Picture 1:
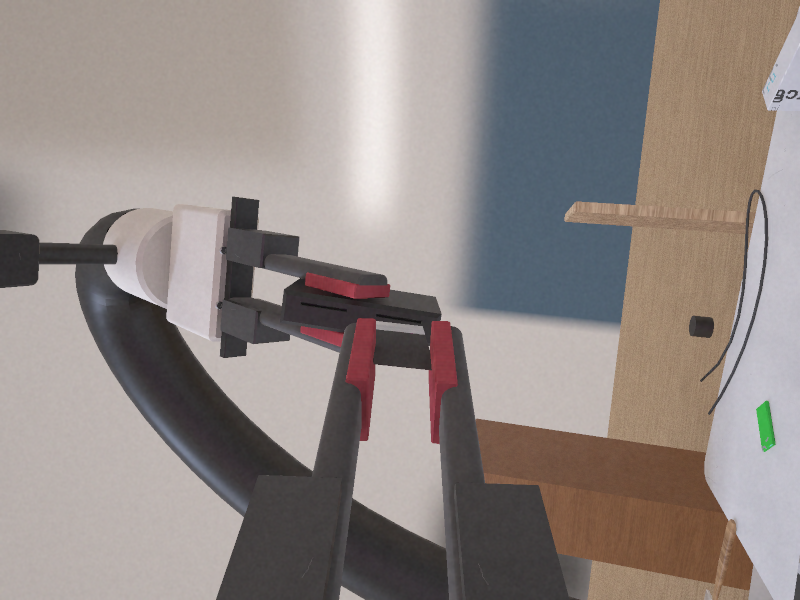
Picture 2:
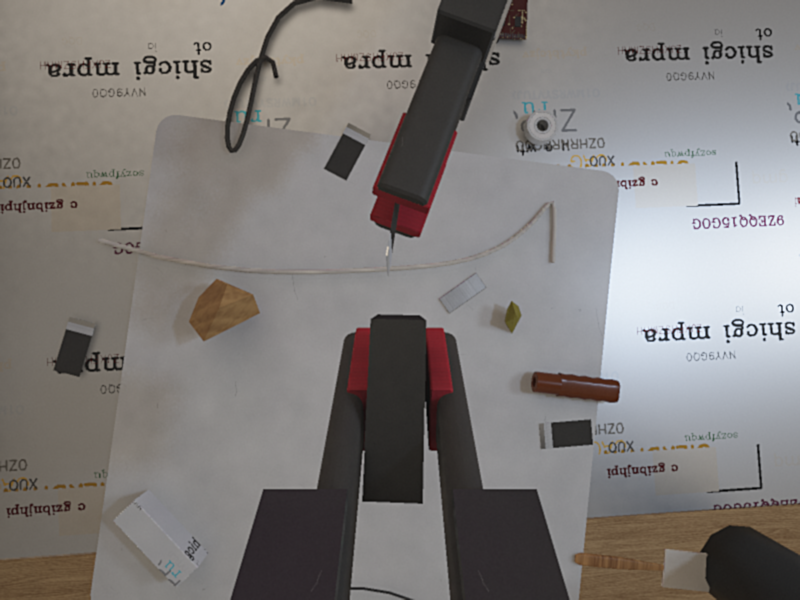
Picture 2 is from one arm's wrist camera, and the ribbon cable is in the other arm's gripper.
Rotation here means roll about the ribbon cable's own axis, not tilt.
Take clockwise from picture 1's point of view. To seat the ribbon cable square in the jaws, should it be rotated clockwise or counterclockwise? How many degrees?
counterclockwise, 6 deg
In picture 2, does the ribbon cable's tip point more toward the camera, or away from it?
toward
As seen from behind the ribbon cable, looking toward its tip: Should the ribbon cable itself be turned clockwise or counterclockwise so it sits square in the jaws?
counterclockwise
